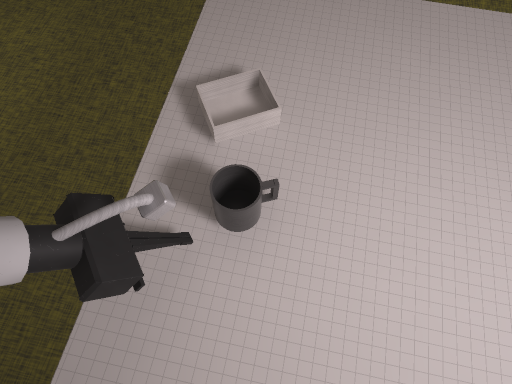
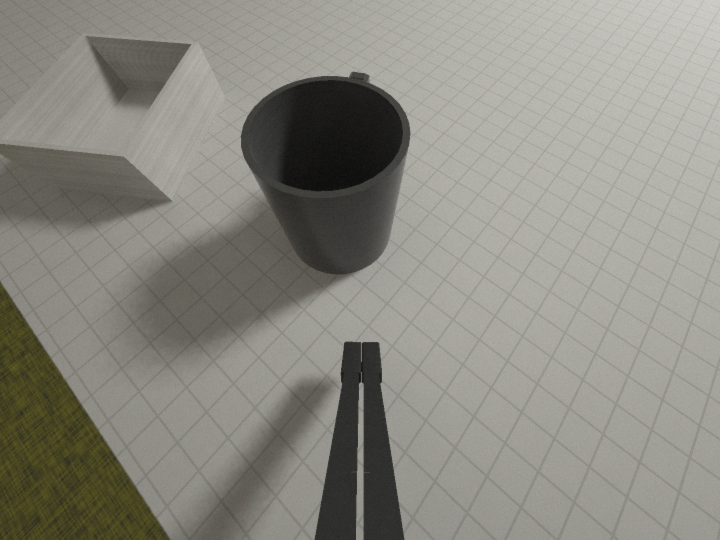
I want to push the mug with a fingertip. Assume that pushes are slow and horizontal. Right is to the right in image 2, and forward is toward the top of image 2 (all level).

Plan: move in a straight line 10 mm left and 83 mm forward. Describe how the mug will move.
It slides along with almost no turn.
